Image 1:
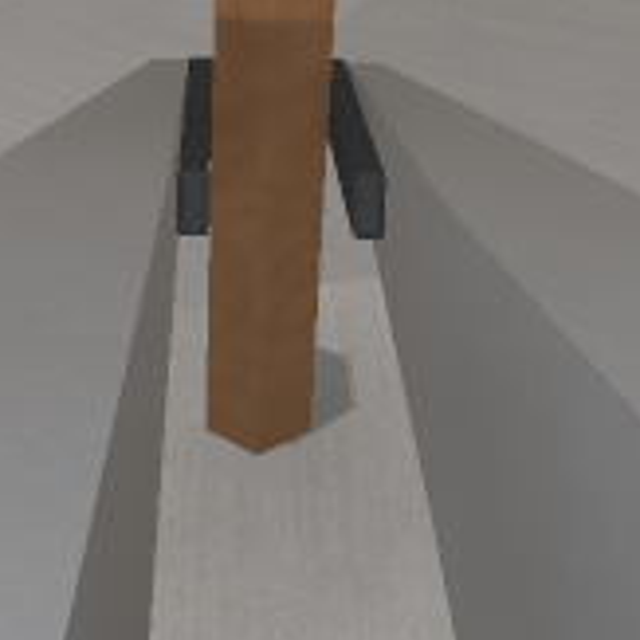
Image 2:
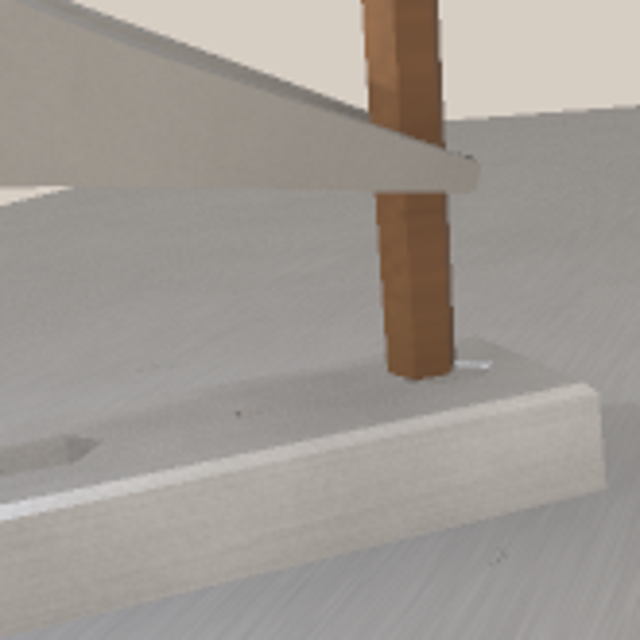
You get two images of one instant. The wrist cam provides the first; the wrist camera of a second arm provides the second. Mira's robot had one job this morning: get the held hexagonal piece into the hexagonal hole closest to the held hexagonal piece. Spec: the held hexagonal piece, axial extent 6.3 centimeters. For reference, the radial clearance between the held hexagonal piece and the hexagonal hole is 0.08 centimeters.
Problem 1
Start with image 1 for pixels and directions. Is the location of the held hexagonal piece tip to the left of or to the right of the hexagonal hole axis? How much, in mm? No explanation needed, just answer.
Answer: left, 3.5 mm
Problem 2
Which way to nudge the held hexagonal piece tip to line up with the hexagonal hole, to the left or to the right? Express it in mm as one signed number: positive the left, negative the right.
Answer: -3.5
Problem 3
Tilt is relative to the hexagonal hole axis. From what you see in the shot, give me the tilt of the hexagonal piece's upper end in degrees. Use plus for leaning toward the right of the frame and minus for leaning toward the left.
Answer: 10°
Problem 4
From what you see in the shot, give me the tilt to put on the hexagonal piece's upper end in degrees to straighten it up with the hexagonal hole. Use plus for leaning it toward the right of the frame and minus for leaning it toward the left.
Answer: -10°
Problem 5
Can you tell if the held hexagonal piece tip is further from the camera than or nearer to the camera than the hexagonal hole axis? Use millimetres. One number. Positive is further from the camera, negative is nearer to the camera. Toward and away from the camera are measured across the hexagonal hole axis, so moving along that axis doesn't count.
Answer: -3.0
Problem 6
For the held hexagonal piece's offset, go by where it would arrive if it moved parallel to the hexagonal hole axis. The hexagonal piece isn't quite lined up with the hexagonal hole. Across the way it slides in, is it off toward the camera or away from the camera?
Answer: toward
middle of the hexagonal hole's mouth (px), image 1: [289, 383]
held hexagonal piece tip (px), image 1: [257, 406]
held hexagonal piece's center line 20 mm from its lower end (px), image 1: [264, 237]
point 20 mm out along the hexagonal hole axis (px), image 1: [261, 220]
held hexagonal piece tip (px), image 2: [421, 366]
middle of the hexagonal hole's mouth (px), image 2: [448, 372]
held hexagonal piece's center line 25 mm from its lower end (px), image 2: [412, 214]
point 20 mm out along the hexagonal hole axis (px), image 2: [434, 247]
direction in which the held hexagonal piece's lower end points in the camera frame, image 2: [0.01, 0.91, 0.42]
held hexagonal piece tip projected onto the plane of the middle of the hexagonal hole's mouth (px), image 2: [422, 372]
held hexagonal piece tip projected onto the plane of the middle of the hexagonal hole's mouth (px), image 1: [258, 414]
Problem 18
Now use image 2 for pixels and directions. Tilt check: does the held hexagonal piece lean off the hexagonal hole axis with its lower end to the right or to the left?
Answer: left
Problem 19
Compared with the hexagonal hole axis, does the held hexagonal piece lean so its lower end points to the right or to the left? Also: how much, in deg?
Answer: left, 3 degrees
